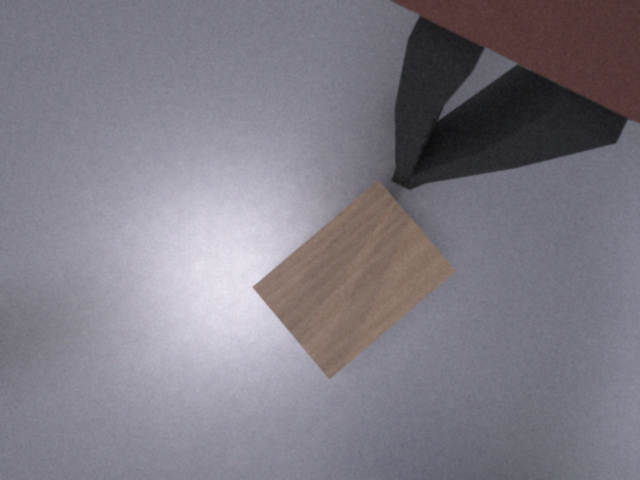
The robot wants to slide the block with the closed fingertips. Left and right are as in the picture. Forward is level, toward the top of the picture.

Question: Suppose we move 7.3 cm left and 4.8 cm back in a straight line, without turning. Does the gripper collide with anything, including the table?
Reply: Yes.
